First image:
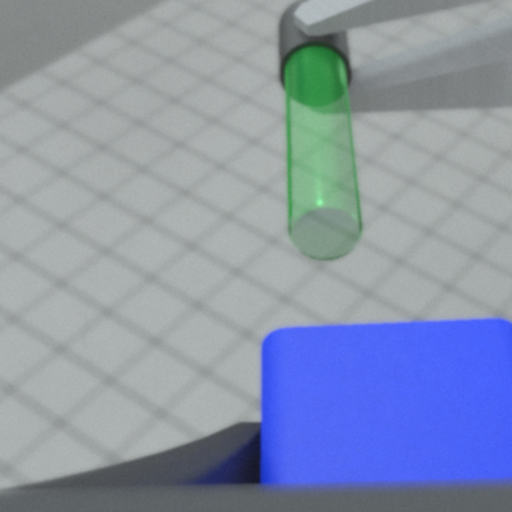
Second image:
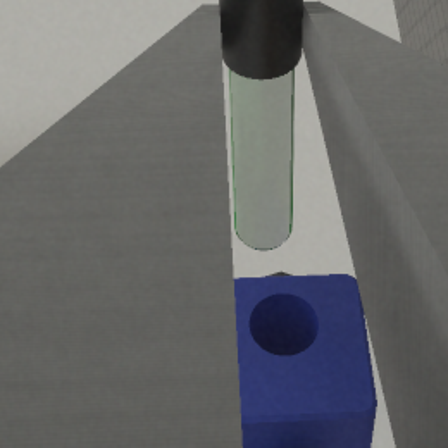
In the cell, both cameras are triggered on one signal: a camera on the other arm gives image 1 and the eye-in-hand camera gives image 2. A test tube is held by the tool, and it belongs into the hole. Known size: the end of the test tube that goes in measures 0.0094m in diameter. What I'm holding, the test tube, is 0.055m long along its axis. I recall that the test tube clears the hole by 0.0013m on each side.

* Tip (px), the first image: [325, 234]
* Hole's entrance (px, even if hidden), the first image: [358, 389]
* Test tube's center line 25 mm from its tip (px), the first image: [318, 127]
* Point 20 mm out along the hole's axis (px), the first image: [347, 274]
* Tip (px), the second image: [263, 228]
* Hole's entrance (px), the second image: [283, 323]
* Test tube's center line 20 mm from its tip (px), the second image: [262, 146]
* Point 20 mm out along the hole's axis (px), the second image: [286, 254]
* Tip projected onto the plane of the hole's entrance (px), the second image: [262, 312]
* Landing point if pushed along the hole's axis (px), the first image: [335, 367]
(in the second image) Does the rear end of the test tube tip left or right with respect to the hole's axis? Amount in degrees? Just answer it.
1° left
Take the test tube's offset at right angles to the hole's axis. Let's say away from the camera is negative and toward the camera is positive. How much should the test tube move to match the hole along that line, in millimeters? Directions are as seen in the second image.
+2 mm
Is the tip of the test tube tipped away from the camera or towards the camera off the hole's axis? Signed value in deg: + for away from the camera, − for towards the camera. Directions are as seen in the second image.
0
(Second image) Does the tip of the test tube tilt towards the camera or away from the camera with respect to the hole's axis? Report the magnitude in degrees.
0°
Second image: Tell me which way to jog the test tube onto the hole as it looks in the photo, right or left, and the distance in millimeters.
Right, 4 millimeters
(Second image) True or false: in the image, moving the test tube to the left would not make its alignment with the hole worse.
False
